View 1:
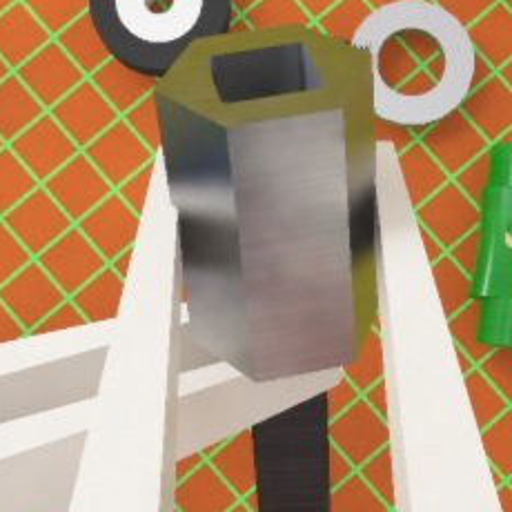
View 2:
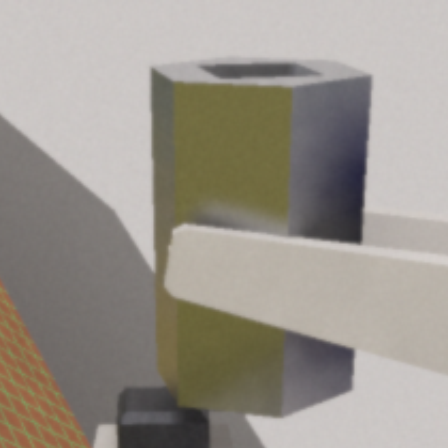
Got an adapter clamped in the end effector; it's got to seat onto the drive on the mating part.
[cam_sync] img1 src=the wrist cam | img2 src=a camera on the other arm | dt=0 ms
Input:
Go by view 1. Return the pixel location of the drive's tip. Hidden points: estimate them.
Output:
[282, 281]
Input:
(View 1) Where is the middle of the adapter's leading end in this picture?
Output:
[287, 321]
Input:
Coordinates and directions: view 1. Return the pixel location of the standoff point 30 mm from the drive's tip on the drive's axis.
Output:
[273, 109]
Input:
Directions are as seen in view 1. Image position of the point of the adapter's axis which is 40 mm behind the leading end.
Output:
[264, 74]
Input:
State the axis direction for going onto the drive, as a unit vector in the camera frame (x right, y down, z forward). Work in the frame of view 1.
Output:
[0.02, 0.78, 0.62]
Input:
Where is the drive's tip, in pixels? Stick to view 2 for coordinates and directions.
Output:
[162, 398]
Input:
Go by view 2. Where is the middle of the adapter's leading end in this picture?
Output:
[252, 381]
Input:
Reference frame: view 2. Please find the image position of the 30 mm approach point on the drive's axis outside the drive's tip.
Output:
[158, 174]
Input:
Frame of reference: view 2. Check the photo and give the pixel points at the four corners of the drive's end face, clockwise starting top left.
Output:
[125, 386], [199, 385], [201, 411], [123, 412]
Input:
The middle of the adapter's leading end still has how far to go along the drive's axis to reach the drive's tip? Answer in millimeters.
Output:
2.1 mm
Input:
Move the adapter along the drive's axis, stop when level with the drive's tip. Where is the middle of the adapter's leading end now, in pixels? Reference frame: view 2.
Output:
[252, 396]
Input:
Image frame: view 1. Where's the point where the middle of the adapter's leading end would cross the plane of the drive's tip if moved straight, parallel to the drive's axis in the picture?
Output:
[288, 332]
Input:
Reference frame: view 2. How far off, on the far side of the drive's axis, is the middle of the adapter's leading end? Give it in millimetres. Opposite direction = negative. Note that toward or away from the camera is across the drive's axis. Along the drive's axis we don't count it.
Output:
1.2
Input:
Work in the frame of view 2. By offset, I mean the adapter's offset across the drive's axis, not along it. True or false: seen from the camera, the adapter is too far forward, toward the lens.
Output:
False
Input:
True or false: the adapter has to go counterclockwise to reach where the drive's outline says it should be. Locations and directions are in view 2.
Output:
False.
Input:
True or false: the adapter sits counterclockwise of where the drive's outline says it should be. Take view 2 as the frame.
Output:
True.
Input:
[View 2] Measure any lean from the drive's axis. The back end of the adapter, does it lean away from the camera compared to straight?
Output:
No
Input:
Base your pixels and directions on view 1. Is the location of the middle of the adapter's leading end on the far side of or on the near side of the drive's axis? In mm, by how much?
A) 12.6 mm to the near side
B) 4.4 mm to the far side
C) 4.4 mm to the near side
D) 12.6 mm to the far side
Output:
A
